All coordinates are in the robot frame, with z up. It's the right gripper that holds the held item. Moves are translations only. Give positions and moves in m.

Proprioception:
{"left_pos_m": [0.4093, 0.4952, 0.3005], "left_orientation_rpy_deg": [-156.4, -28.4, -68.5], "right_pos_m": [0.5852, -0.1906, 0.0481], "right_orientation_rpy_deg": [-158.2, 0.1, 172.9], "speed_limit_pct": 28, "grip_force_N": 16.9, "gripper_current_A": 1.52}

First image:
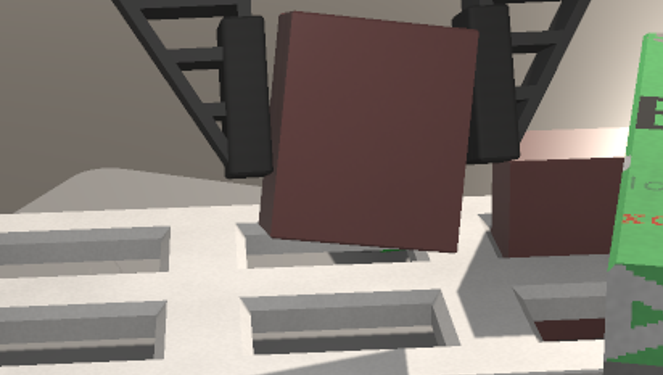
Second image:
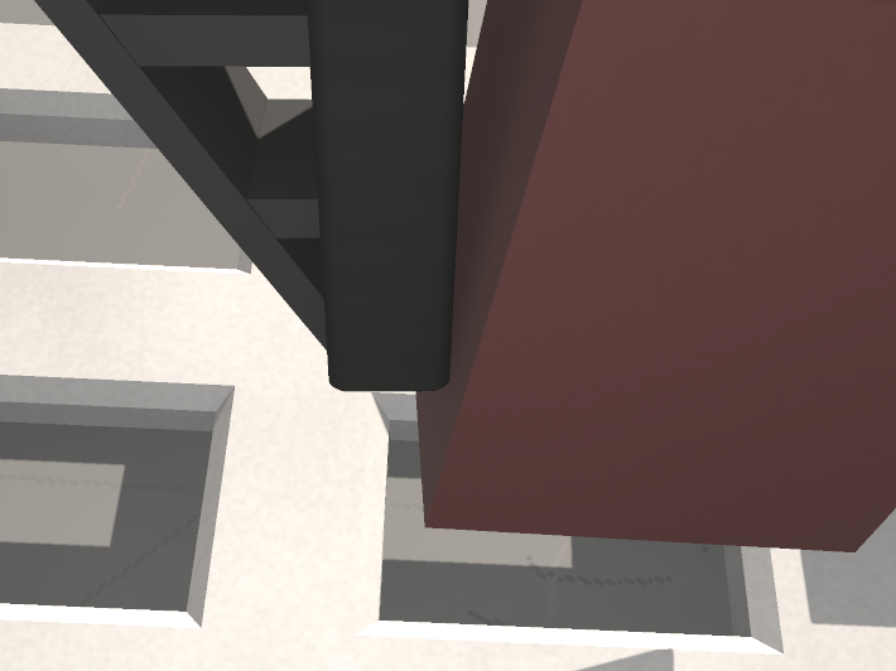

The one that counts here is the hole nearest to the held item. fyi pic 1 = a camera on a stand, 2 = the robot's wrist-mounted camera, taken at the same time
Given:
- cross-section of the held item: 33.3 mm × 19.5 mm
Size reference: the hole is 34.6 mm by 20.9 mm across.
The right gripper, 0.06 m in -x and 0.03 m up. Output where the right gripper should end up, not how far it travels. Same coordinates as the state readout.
[0.5252, -0.1906, 0.0781]
